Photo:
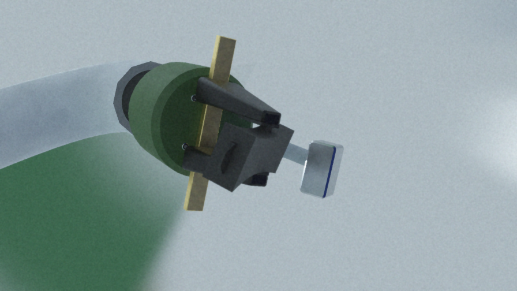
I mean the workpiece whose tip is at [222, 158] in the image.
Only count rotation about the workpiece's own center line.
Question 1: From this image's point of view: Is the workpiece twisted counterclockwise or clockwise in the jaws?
Clockwise
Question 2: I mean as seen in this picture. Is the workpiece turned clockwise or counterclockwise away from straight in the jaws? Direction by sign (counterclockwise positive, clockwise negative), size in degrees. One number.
-12
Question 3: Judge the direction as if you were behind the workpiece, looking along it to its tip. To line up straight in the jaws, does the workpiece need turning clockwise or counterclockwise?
Clockwise
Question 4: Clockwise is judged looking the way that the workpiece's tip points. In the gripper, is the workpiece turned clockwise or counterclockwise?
Counterclockwise
